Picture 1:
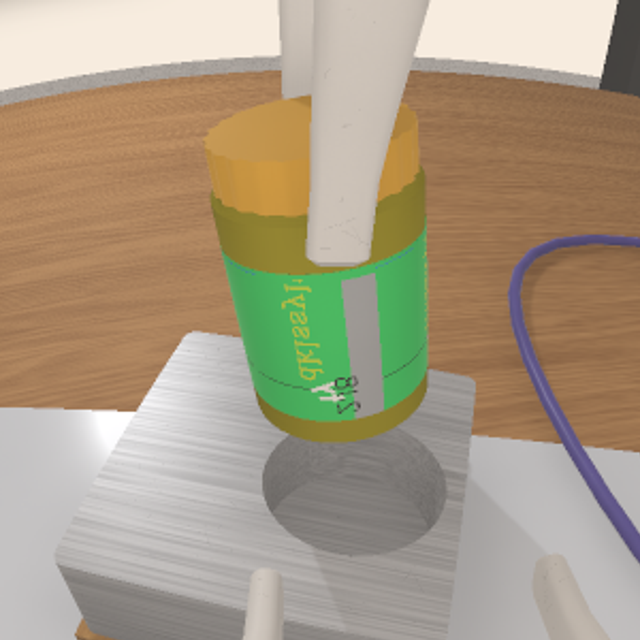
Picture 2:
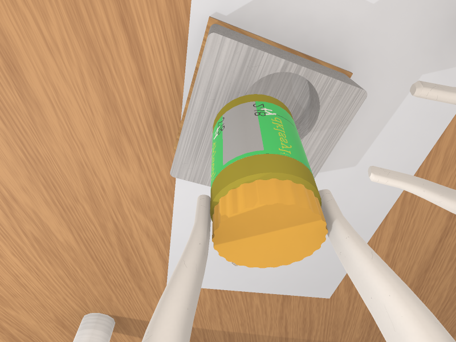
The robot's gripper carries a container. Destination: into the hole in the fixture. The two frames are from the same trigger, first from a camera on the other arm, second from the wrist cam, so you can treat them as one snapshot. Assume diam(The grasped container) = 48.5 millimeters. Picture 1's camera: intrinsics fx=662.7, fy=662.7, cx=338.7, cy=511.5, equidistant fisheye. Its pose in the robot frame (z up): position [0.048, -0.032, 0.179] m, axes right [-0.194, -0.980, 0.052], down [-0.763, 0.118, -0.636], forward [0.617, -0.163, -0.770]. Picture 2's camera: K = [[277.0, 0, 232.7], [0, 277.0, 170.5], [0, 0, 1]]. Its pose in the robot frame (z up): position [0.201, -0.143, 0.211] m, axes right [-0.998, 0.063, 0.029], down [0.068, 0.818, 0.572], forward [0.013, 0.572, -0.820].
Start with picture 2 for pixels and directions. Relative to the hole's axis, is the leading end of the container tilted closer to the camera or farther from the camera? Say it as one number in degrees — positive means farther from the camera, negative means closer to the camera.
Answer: -8
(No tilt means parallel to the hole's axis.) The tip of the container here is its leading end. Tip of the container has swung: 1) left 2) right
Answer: 2
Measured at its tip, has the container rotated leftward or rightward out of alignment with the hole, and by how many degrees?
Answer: Rightward, 2°
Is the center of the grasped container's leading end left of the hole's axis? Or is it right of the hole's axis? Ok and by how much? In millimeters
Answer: left, 18.7 mm
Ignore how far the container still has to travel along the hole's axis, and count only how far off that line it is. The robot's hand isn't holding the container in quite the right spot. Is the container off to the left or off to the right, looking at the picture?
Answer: It's off to the left.
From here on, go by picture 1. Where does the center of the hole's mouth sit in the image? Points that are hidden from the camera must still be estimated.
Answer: [355, 480]
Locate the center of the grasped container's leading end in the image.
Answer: [342, 386]
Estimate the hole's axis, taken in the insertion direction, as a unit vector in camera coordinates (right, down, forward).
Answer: [-0.05, 0.64, 0.77]
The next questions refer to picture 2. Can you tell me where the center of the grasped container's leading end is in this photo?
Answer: [252, 129]
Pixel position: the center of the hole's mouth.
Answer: [279, 113]
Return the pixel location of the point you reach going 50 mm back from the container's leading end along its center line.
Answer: [262, 190]
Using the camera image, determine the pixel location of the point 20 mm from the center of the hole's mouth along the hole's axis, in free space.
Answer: [285, 126]
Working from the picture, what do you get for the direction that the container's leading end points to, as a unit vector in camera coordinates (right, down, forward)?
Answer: [-0.03, -0.69, 0.73]
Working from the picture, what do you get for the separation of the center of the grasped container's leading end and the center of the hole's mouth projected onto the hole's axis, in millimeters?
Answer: 18.9 mm
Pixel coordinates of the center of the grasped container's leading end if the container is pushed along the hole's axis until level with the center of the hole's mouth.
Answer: [250, 116]
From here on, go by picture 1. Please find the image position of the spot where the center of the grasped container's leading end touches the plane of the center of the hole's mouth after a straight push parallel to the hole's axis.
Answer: [338, 434]
